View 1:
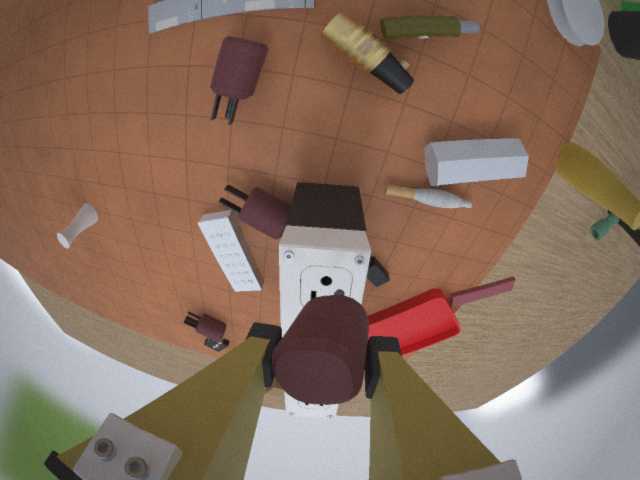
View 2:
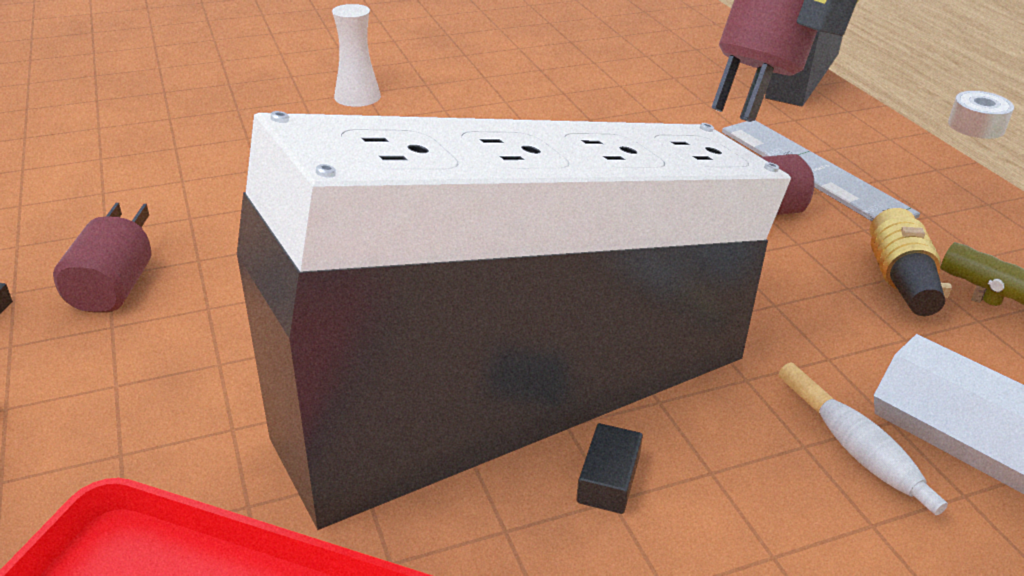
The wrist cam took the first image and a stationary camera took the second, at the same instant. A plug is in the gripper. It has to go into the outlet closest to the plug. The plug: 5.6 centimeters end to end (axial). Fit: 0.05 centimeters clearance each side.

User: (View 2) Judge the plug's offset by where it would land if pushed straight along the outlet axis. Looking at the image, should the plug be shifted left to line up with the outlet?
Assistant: Yes
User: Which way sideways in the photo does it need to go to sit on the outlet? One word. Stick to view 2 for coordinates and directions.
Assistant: left
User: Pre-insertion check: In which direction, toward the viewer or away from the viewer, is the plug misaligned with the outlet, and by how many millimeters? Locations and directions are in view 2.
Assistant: Toward the viewer, 2.8 mm
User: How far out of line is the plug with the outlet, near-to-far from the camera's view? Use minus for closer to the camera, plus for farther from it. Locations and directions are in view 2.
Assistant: -2.8 mm
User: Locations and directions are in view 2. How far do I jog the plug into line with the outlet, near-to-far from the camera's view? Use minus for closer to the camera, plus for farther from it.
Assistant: +2.8 mm
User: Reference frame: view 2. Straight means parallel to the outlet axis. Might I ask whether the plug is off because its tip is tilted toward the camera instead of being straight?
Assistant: Yes
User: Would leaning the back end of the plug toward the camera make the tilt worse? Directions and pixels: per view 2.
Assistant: No
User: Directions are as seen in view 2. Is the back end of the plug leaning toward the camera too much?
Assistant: No
